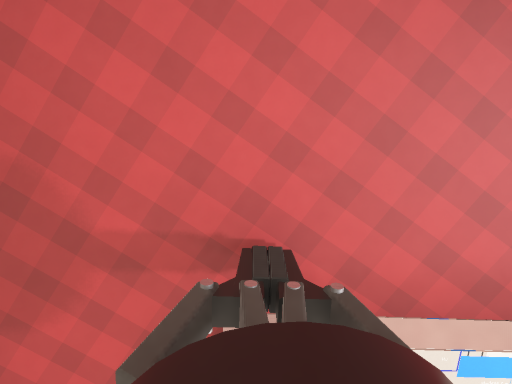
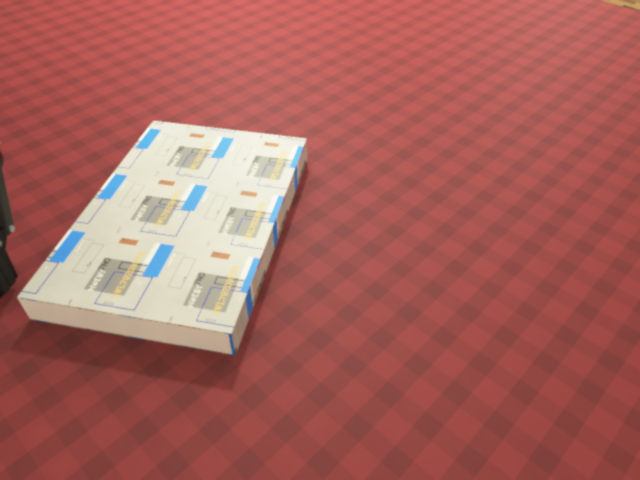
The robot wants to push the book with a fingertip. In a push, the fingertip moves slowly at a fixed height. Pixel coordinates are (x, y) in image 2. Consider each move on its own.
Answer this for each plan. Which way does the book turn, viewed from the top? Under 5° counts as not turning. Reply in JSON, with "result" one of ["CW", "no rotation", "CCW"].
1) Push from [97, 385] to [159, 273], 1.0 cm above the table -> {"result": "no rotation"}
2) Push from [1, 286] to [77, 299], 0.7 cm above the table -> {"result": "CCW"}
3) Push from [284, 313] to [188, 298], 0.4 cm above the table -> {"result": "CW"}
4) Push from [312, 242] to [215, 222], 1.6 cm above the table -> {"result": "no rotation"}
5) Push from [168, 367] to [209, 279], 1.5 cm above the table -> {"result": "CCW"}
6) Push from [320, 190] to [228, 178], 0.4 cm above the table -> {"result": "CCW"}
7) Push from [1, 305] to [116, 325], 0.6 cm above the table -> {"result": "CCW"}
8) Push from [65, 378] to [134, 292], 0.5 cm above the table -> {"result": "no rotation"}
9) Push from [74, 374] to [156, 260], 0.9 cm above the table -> {"result": "no rotation"}
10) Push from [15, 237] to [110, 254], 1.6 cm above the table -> {"result": "CCW"}
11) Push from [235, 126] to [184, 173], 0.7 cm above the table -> {"result": "CCW"}
